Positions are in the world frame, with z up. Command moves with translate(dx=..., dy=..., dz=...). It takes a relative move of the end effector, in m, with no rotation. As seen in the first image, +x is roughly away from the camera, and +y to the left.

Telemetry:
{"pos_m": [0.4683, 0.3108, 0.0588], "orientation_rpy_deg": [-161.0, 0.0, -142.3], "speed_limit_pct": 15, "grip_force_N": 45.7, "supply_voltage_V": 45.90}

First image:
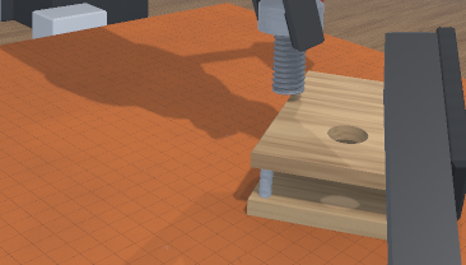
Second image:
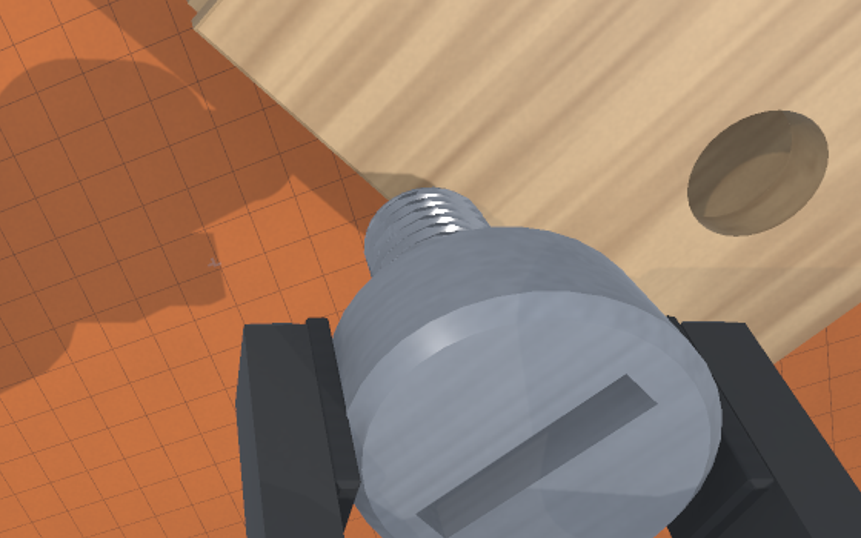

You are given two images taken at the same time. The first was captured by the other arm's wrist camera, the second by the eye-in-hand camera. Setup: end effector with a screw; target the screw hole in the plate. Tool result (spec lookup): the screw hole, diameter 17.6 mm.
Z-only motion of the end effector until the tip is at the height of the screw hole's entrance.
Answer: translate(dx=0.0000, dy=0.0000, dz=-0.0038)

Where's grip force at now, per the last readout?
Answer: 45.7 N
